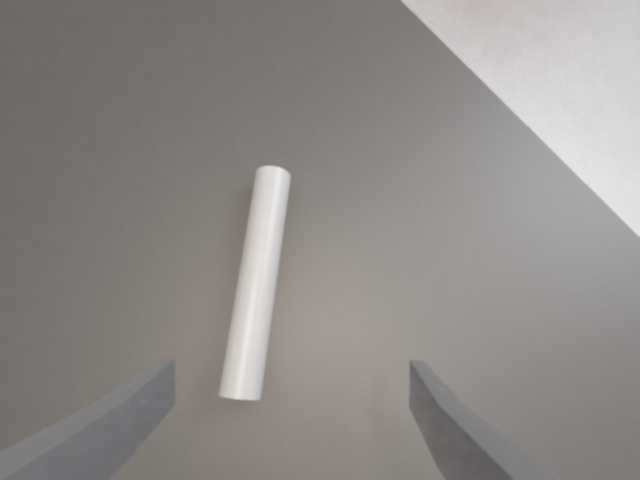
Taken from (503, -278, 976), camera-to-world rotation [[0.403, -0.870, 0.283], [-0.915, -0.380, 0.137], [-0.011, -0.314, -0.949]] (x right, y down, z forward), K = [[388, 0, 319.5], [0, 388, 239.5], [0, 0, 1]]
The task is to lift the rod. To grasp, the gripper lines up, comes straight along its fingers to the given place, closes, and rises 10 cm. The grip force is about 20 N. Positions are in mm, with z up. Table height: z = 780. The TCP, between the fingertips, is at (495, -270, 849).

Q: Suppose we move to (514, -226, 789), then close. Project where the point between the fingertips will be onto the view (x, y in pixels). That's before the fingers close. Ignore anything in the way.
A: (235, 301)

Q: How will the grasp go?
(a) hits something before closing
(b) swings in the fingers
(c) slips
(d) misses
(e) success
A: e

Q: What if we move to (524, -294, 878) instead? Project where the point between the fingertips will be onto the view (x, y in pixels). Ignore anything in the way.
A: (417, 313)

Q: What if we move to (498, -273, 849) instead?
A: (304, 377)
